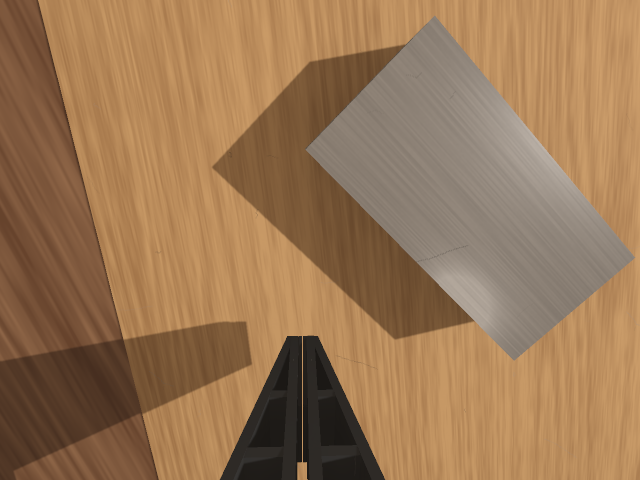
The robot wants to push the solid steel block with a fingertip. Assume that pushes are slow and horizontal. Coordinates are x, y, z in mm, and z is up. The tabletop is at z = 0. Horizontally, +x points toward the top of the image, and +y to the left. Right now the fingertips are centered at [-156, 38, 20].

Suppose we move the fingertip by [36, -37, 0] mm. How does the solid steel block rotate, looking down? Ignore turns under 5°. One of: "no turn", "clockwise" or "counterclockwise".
no turn

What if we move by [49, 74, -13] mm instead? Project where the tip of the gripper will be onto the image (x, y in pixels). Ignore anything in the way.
[26, 177]

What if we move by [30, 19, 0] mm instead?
[228, 256]
